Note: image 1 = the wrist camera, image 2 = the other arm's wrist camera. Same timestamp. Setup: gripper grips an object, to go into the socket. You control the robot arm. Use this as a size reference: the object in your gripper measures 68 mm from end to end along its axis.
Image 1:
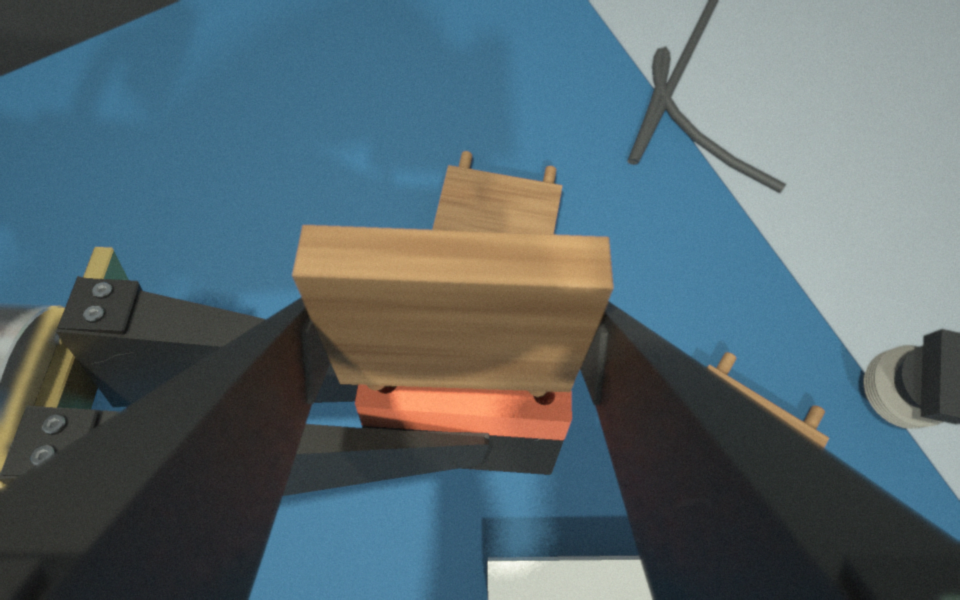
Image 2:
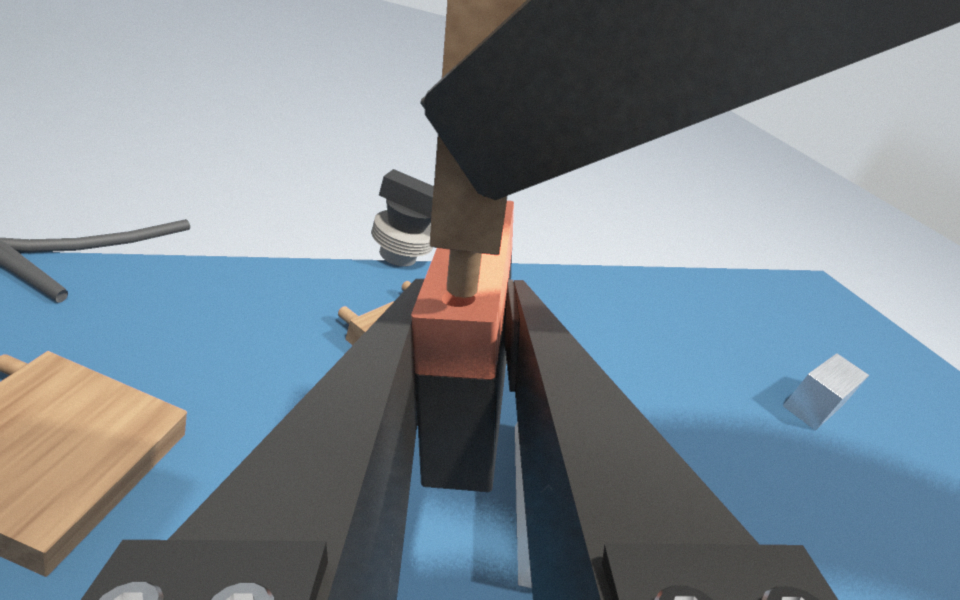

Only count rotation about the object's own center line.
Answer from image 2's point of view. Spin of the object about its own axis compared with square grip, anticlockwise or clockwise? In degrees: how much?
Clockwise, 2°
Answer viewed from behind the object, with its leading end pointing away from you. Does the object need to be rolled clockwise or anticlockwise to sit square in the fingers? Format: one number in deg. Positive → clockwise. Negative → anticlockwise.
-2
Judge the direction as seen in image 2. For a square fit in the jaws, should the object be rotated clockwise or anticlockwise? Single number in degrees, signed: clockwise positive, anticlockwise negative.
-2
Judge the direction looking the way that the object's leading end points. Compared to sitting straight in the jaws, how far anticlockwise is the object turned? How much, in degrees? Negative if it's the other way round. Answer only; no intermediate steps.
-2
